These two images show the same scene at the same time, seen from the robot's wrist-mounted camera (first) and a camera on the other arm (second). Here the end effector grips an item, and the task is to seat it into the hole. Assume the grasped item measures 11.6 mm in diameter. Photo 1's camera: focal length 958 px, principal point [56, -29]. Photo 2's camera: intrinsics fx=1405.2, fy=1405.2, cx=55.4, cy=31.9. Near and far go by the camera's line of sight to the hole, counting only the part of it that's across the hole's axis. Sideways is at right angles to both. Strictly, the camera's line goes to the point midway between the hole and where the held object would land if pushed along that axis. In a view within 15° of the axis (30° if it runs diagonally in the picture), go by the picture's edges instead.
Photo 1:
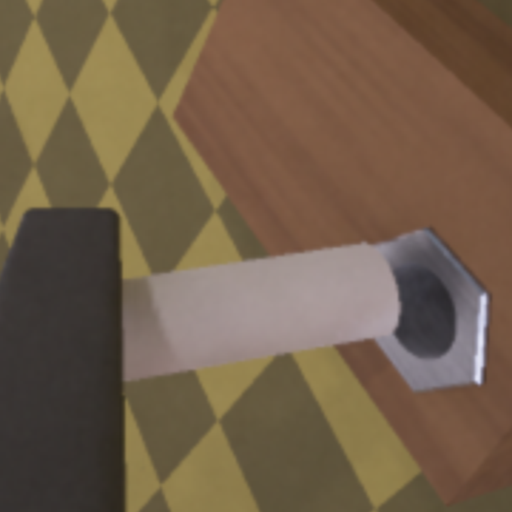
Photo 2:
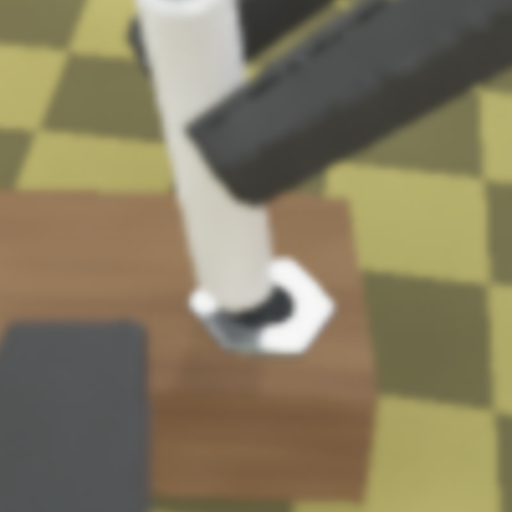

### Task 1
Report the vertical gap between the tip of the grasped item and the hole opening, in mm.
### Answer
5.0
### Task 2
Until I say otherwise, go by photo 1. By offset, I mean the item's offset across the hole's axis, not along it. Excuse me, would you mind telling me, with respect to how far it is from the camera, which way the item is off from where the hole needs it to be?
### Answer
Too far from the camera
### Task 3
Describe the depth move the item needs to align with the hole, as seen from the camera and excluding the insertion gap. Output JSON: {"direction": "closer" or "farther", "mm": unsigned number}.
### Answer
{"direction": "closer", "mm": 1.9}
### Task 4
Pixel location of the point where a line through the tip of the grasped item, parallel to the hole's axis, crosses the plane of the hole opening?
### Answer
[400, 284]
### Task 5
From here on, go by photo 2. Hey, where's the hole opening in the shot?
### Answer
[261, 303]
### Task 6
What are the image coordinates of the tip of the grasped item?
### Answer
[236, 277]
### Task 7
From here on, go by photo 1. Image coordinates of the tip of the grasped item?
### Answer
[373, 288]
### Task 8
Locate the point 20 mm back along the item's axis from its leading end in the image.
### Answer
[233, 311]
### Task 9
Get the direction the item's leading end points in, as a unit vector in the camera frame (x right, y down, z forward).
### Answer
[0.97, -0.06, 0.24]
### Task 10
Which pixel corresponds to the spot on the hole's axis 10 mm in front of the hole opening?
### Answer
[362, 321]
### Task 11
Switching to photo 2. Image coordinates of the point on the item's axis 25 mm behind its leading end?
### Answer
[217, 176]
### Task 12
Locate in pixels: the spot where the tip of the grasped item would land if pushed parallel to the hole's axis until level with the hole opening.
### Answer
[235, 300]
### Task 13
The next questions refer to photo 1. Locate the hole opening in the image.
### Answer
[418, 311]
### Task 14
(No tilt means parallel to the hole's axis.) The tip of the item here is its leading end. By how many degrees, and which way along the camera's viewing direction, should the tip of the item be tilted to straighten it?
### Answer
14.9° away from the camera
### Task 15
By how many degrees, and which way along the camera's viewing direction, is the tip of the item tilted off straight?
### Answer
14.9° toward the camera
